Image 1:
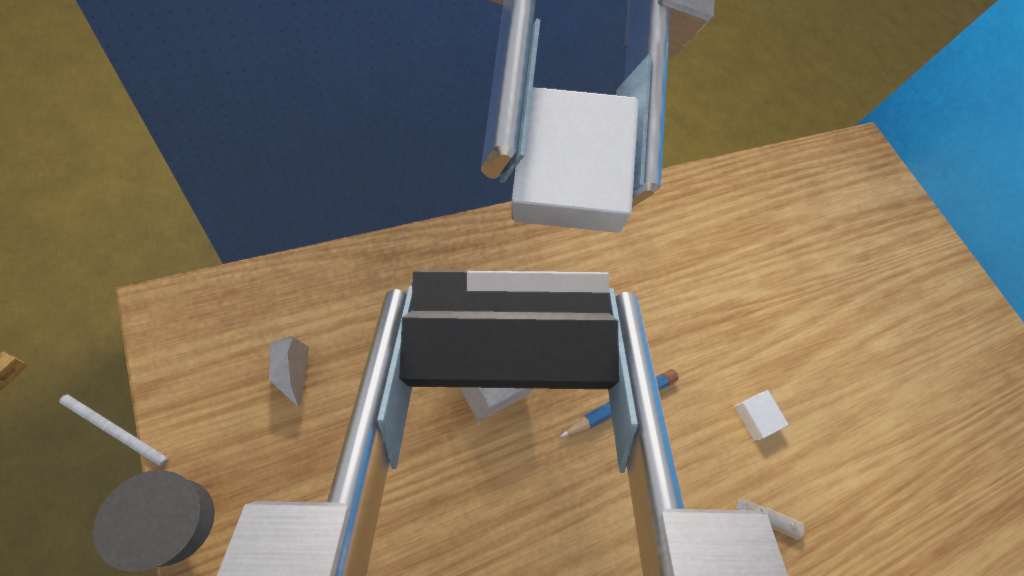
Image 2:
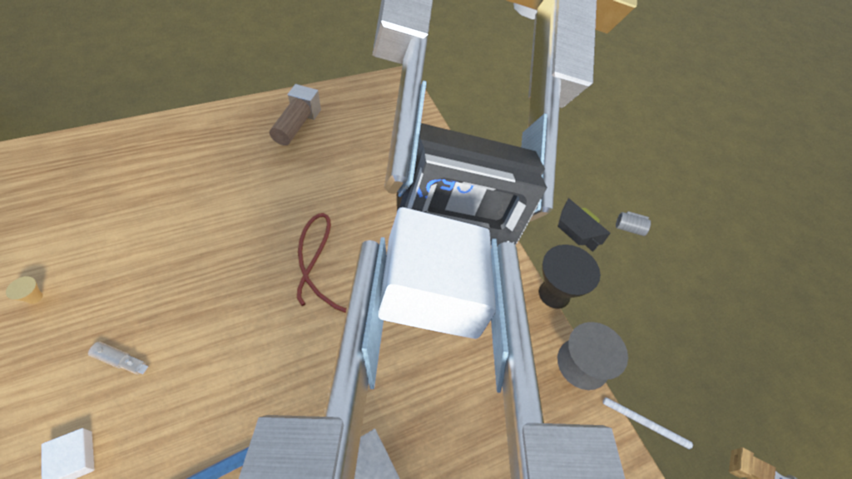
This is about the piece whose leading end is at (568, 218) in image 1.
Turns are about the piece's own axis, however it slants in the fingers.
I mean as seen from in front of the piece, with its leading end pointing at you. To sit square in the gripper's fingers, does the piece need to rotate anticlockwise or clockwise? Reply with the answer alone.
clockwise
